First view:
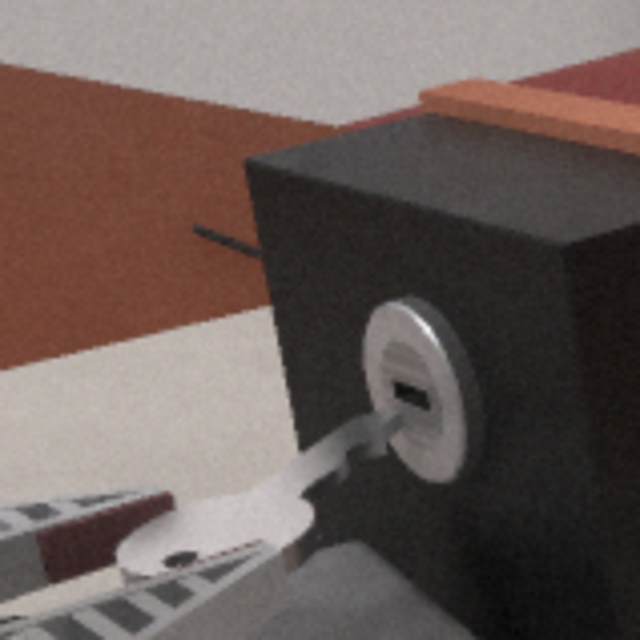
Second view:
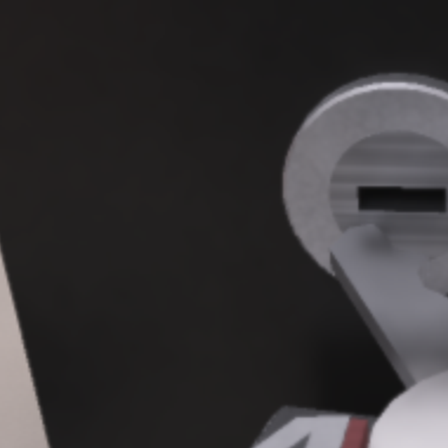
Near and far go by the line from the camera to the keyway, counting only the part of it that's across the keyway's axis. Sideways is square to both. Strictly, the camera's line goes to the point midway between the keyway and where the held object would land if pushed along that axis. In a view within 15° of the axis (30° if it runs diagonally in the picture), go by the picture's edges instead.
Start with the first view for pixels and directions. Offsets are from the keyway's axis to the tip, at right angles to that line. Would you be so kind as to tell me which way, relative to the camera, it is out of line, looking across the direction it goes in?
Away from the camera

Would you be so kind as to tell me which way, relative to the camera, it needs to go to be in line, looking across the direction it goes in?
Toward the camera

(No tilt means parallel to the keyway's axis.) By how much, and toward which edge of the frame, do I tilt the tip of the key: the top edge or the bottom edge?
11° toward the bottom edge

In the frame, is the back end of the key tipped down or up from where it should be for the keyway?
down

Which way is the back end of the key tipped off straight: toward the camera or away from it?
The back end is tipped toward the camera.

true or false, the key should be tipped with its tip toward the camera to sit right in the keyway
true

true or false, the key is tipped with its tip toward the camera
false

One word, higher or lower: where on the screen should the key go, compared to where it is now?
higher

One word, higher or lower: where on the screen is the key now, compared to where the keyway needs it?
lower
